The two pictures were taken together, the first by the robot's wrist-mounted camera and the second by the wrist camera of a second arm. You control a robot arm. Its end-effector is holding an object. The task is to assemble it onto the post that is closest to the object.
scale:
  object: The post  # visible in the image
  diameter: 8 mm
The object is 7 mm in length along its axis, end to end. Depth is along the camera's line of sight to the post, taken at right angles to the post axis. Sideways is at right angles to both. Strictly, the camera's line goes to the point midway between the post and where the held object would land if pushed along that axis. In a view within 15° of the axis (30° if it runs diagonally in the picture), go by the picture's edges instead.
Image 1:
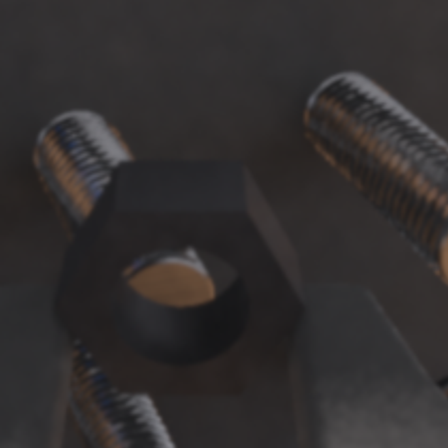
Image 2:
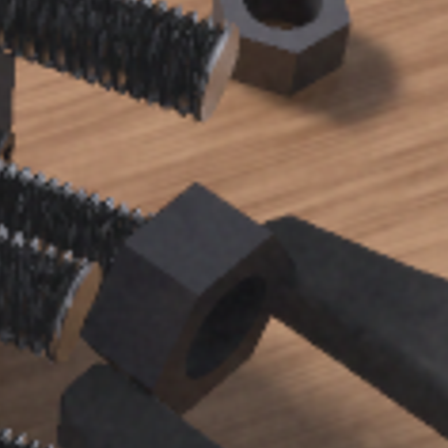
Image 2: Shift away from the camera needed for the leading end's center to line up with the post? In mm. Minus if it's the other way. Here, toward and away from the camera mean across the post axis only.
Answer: 6.0
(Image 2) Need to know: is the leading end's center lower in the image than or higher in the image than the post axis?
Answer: higher
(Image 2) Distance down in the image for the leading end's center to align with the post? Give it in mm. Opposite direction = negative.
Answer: 4.3
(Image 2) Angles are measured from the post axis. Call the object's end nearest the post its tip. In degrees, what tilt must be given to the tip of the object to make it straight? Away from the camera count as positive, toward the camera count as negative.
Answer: -12°
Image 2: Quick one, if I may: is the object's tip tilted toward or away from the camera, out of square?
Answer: Away
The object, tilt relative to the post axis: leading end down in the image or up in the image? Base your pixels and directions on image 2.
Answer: up
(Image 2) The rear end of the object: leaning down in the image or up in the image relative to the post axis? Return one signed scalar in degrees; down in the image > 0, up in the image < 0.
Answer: 13
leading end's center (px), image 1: (180, 251)
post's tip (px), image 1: (163, 306)
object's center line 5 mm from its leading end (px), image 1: (180, 292)
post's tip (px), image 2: (79, 314)
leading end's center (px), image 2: (149, 273)
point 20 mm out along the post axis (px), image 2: (343, 415)
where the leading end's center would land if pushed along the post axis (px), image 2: (84, 248)
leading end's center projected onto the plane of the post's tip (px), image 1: (158, 215)
